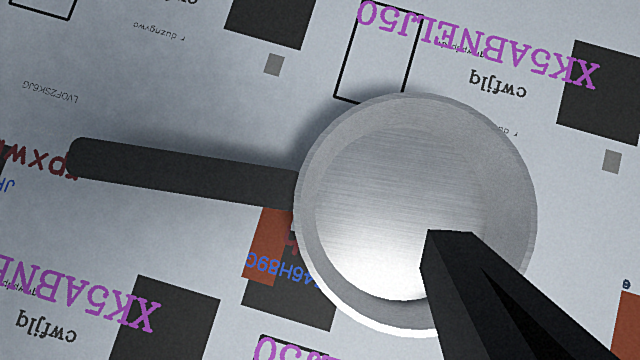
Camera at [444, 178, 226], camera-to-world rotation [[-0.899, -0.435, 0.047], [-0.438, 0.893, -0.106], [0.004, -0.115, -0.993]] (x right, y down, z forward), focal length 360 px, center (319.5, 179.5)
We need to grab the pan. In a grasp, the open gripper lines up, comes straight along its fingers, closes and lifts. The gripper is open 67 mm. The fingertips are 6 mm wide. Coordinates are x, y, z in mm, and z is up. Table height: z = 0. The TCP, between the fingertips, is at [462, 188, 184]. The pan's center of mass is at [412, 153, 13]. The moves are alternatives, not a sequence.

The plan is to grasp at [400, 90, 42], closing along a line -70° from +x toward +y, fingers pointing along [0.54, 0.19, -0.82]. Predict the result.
The fingers miss it, and close on air.

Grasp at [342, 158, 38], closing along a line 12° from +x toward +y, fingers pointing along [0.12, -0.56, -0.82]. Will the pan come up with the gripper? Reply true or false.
false
